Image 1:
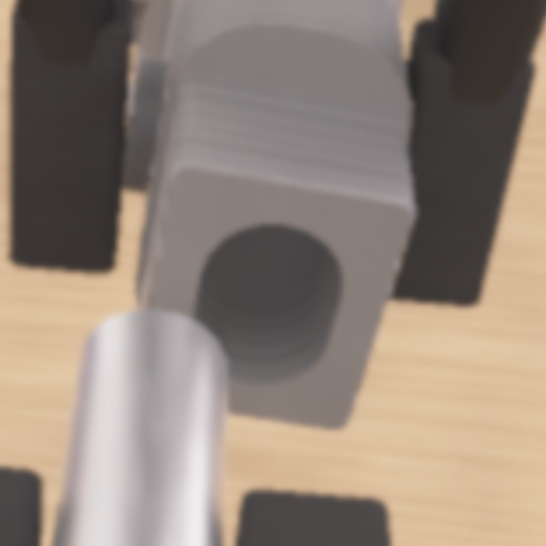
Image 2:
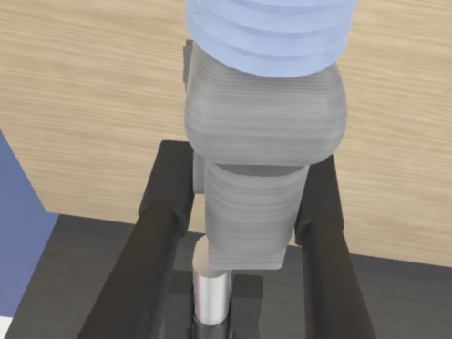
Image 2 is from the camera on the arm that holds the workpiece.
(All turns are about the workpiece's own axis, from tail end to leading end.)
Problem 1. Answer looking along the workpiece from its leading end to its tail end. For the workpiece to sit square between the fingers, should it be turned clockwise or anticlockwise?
anticlockwise
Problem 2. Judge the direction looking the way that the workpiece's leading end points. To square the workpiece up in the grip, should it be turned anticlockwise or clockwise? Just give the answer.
clockwise
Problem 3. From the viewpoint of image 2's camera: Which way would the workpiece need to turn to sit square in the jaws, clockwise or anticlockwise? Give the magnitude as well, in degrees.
clockwise, 5°
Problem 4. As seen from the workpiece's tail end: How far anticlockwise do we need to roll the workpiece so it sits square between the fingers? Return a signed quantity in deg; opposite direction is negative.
-5
